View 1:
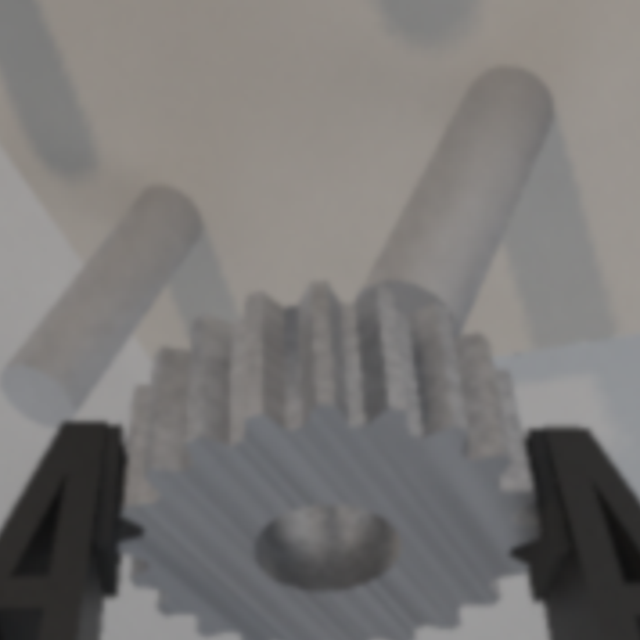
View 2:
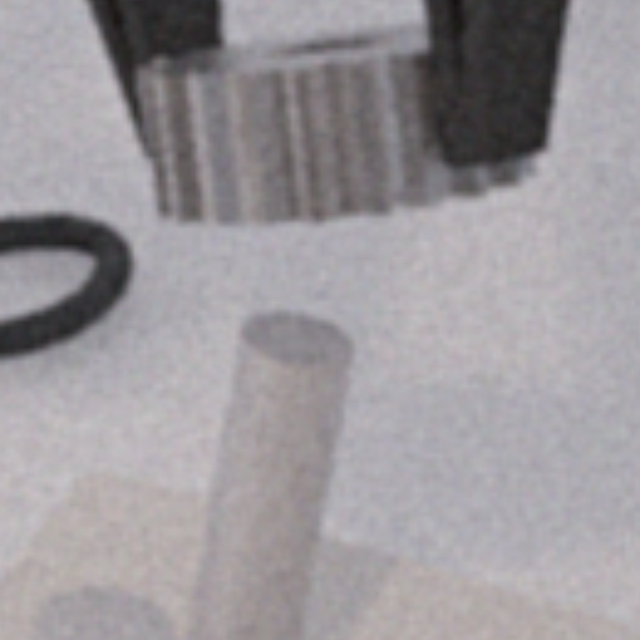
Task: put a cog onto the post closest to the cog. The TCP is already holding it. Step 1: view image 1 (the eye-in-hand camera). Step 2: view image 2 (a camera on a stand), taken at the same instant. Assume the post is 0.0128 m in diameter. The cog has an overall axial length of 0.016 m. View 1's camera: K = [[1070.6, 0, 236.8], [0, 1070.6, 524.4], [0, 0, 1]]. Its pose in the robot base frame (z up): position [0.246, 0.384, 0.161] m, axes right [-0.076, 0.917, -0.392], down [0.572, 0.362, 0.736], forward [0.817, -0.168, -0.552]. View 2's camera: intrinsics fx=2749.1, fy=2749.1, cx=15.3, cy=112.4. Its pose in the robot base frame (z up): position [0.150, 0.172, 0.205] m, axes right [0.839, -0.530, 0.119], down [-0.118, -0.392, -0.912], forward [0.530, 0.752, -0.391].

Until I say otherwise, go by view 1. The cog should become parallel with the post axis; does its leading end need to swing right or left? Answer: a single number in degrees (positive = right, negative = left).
22
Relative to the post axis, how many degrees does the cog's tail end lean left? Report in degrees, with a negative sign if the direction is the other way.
-22
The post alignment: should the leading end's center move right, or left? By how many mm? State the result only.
right, 3.0 mm
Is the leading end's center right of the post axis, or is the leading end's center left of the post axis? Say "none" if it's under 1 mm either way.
left
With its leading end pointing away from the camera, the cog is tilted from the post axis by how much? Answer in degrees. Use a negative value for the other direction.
6
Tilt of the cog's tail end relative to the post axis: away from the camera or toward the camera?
toward
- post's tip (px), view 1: [403, 326]
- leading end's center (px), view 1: [320, 432]
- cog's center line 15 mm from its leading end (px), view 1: [326, 545]
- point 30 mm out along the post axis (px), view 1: [312, 515]
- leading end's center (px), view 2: [345, 191]
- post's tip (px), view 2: [297, 338]
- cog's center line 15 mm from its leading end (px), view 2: [329, 51]
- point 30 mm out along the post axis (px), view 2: [343, 87]
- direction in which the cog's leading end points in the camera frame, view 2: [0.13, 0.99, 0.10]
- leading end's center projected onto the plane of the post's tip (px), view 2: [316, 351]
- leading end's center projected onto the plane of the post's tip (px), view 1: [378, 318]
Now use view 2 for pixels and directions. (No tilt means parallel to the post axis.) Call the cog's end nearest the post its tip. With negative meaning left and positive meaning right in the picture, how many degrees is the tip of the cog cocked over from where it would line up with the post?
17°
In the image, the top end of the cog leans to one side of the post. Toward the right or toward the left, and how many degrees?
Toward the left, 17°
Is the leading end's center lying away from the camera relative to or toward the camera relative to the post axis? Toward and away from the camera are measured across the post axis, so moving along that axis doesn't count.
toward
